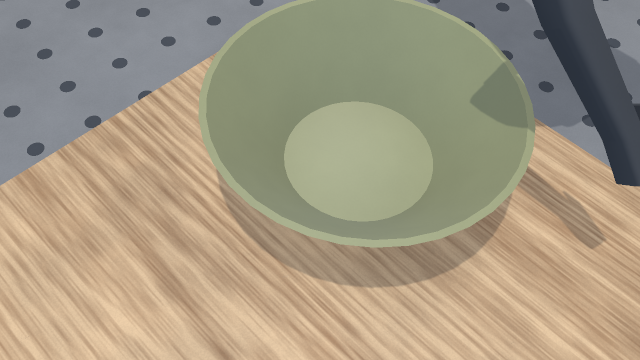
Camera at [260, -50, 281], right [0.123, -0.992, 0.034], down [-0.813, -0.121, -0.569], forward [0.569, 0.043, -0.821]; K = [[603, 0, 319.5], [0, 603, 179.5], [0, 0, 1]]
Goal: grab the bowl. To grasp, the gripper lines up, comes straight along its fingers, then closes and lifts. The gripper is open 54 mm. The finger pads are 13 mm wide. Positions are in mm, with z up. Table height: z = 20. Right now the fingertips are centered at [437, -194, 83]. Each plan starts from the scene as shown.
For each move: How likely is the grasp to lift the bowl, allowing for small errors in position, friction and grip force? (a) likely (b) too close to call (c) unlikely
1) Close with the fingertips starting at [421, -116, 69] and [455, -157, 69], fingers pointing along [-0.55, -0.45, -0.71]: c
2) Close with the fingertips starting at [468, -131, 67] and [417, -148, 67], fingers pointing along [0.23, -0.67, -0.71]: c
